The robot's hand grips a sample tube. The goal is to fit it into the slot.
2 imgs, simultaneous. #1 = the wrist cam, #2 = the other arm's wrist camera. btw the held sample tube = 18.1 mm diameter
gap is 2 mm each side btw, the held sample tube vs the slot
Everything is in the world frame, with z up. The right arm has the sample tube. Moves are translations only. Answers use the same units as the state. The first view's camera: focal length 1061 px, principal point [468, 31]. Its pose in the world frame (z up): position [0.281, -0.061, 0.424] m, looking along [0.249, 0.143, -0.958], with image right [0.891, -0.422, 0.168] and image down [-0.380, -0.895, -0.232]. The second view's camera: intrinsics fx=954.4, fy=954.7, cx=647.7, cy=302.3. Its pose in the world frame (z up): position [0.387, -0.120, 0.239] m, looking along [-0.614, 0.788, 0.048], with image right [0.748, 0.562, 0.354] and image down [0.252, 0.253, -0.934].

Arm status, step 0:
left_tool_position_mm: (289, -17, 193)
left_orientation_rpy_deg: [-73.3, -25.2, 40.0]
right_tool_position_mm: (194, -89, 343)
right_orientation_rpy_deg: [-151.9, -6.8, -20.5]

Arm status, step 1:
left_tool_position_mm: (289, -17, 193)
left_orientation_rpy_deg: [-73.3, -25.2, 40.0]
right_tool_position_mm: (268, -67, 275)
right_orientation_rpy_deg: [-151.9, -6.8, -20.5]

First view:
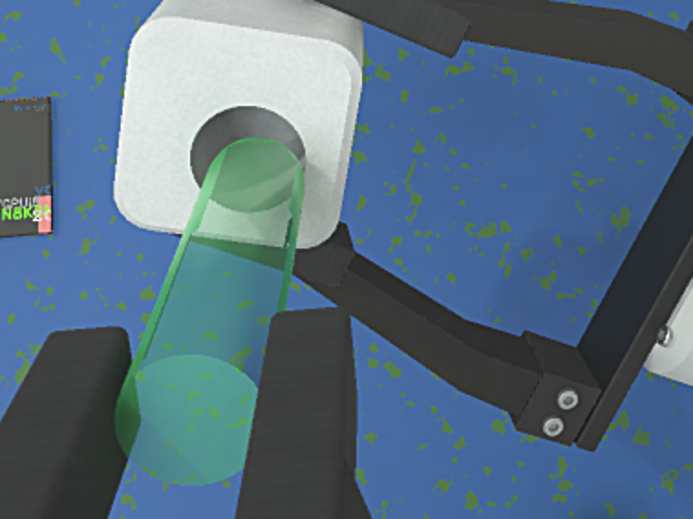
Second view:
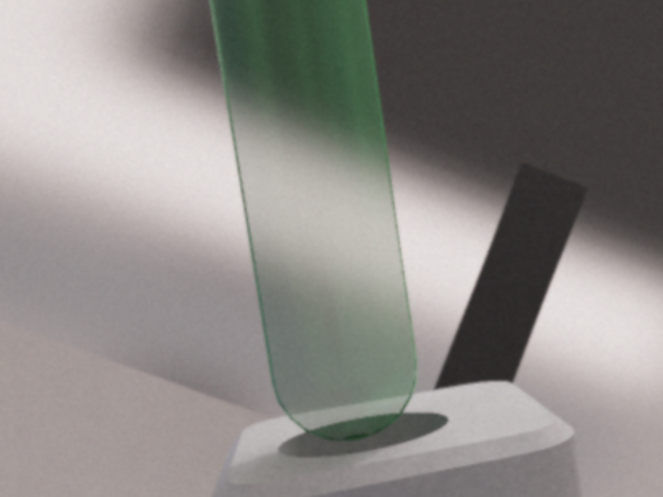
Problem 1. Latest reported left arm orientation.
[-73.3, -25.2, 40.0]

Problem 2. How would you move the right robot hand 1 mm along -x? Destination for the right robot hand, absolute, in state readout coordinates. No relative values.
(267, -67, 275)
